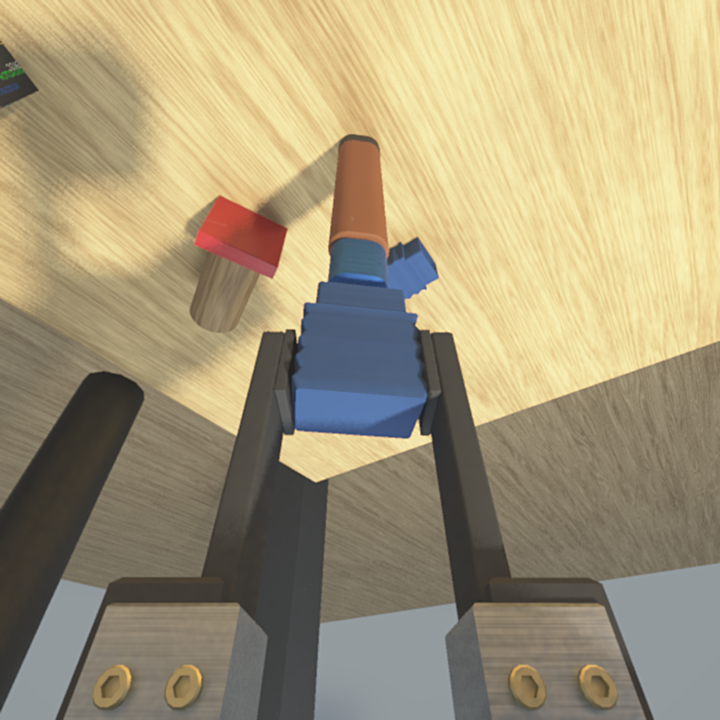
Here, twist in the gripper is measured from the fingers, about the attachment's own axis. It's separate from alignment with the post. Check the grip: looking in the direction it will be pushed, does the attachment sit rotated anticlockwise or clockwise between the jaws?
It sits rotated clockwise between the jaws.
